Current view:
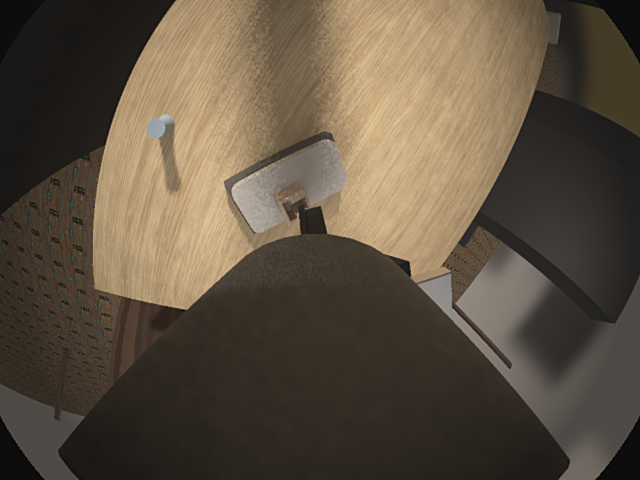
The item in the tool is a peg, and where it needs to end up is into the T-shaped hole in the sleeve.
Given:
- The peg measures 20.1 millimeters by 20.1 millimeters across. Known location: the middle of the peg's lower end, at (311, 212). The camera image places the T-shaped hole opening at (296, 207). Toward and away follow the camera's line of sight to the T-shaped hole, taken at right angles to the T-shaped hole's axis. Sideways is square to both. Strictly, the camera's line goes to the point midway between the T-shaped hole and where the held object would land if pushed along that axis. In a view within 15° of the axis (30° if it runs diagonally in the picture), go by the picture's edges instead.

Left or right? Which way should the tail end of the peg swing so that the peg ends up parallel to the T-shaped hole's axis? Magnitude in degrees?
17 degrees right

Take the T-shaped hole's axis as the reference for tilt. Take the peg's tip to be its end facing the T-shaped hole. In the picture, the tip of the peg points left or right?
right
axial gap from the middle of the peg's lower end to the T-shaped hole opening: 20.7 mm
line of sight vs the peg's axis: 34 degrees
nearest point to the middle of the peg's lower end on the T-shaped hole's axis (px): (304, 217)
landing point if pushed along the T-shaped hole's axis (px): (303, 203)

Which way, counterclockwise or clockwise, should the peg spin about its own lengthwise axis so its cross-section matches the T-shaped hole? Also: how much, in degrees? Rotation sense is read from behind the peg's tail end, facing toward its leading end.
5 degrees counterclockwise
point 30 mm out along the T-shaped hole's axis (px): (307, 221)
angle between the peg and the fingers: 30 degrees
